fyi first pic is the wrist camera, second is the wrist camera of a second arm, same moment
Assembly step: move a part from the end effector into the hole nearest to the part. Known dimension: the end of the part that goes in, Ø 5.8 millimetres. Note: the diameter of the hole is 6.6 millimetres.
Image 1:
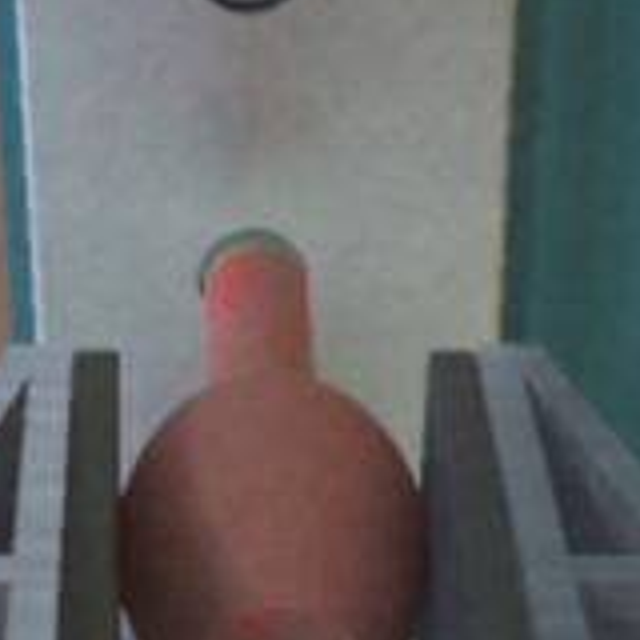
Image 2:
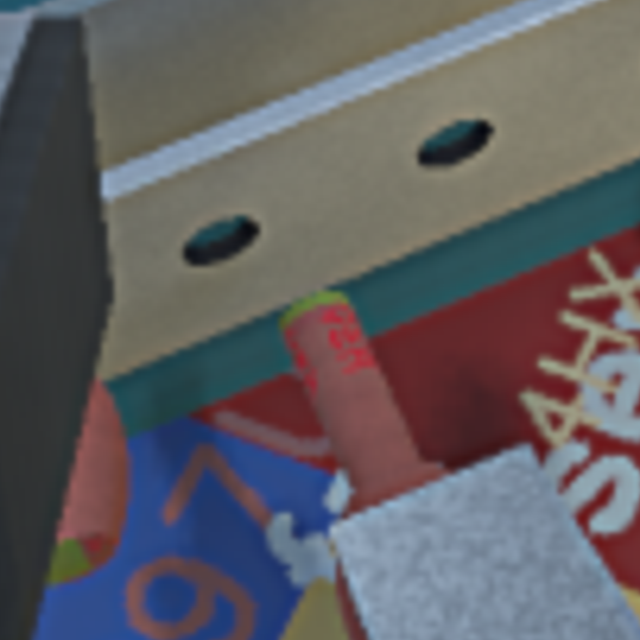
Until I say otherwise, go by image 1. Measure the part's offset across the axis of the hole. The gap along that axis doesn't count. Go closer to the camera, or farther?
Farther.
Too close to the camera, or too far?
Too close.
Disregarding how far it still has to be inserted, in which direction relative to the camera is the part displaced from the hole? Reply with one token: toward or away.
toward
